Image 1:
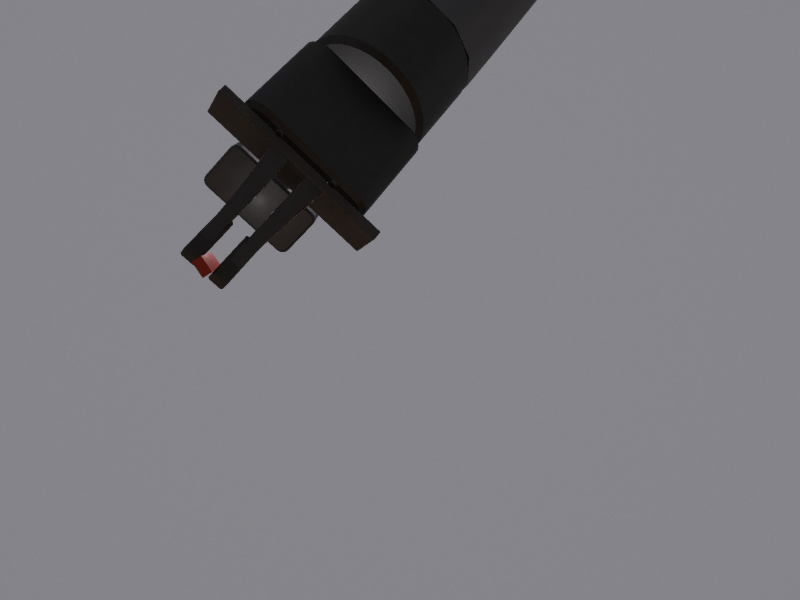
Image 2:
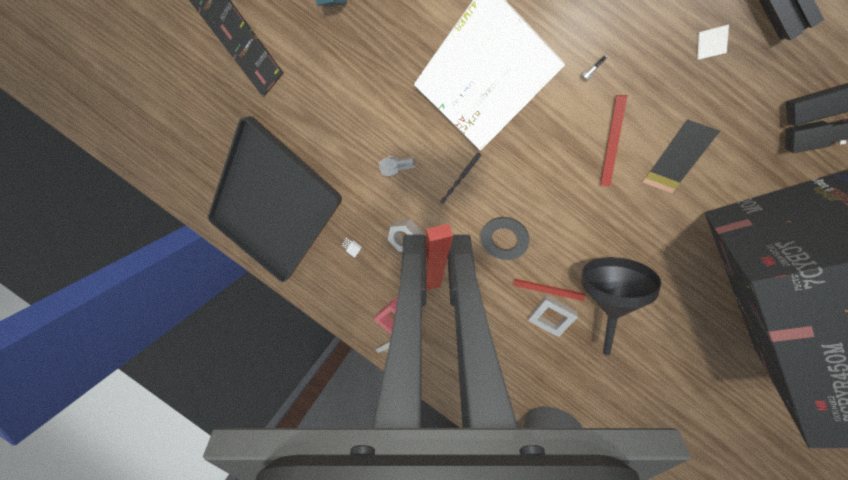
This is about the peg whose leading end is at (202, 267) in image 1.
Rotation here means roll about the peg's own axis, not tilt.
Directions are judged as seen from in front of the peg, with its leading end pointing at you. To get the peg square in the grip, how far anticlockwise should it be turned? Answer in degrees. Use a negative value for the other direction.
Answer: 14
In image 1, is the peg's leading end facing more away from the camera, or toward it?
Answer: Toward
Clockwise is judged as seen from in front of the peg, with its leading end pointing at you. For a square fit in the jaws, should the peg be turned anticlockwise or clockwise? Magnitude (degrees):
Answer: Anticlockwise, 14°
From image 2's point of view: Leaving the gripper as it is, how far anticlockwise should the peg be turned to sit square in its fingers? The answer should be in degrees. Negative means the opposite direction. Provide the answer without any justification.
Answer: -14
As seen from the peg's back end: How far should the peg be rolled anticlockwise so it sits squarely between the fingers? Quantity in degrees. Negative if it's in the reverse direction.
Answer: -14
